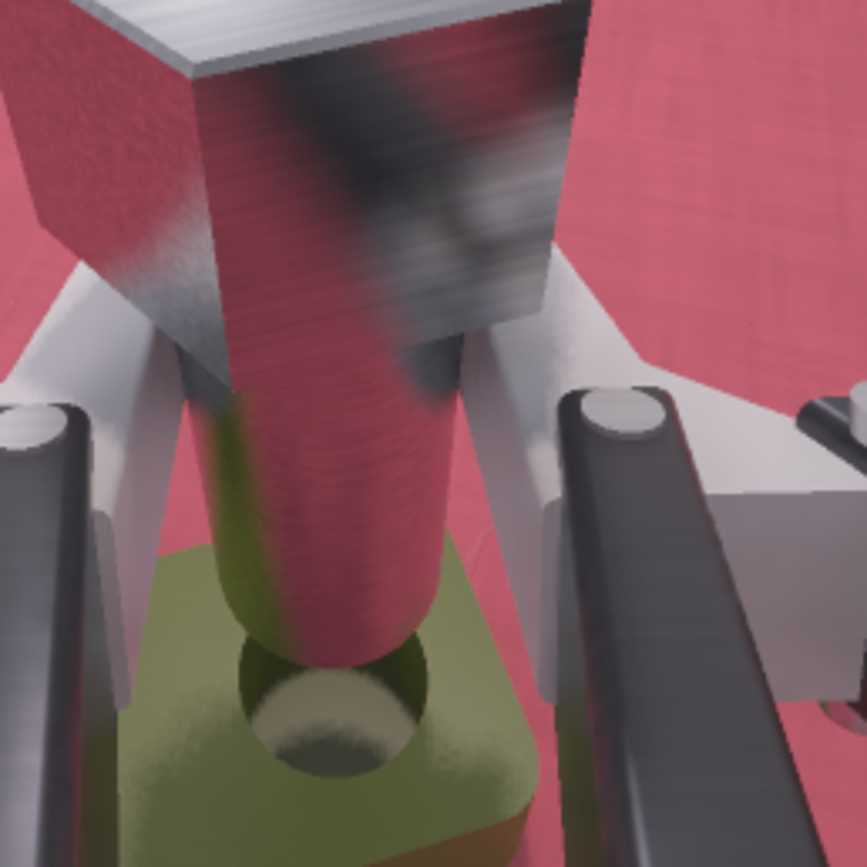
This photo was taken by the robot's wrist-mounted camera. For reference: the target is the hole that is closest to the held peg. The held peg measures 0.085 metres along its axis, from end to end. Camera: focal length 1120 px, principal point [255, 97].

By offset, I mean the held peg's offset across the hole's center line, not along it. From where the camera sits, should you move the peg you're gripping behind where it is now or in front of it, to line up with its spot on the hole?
Behind
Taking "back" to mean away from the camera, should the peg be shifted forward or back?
back
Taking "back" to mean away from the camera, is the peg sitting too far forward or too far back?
too far forward
